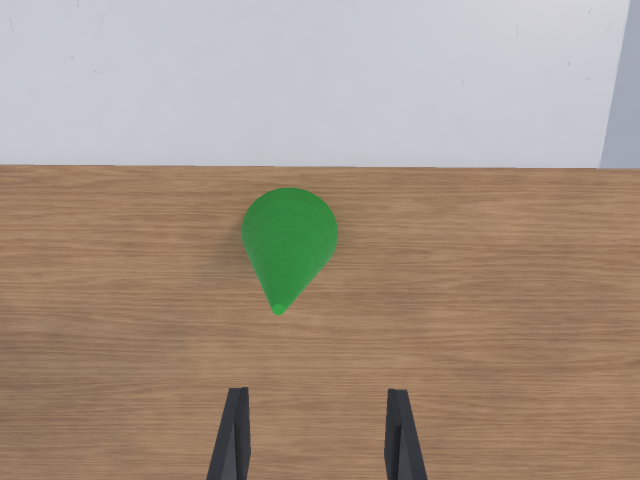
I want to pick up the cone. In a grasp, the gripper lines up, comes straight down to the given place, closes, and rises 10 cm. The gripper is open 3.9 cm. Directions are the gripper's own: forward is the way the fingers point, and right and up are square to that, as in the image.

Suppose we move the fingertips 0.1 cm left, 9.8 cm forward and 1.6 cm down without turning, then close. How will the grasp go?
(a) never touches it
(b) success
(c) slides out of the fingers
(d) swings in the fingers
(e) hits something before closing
e

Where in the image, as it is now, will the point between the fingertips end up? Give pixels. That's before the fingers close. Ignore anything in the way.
(316, 311)
